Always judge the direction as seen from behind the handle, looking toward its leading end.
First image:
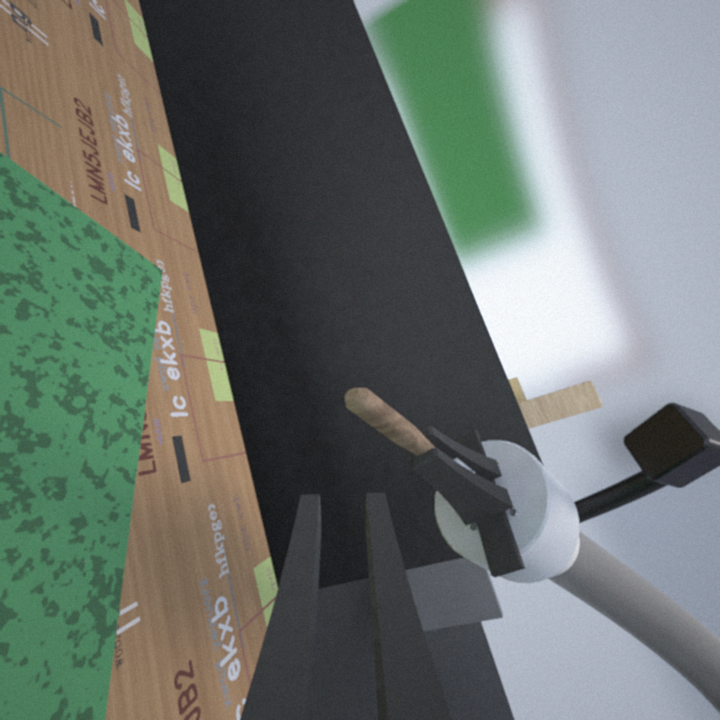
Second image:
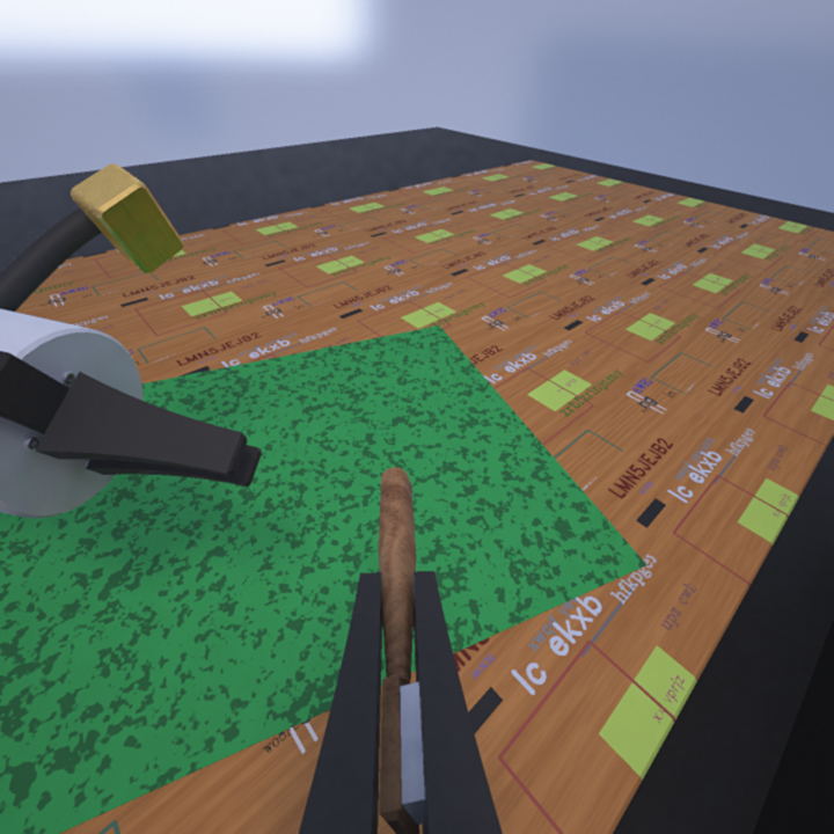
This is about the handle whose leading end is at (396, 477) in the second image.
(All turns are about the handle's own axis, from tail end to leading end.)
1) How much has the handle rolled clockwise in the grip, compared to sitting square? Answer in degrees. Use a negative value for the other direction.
-19
